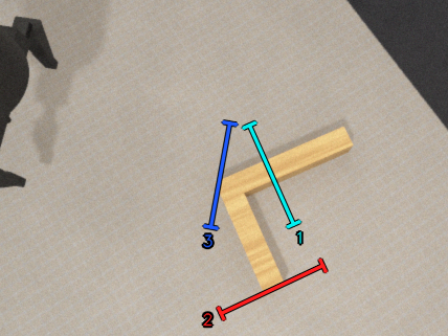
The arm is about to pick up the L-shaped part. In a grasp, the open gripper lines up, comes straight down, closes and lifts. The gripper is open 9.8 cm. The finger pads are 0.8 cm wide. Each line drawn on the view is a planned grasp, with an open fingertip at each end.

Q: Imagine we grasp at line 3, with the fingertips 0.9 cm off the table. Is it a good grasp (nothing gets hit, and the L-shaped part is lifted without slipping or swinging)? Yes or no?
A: No
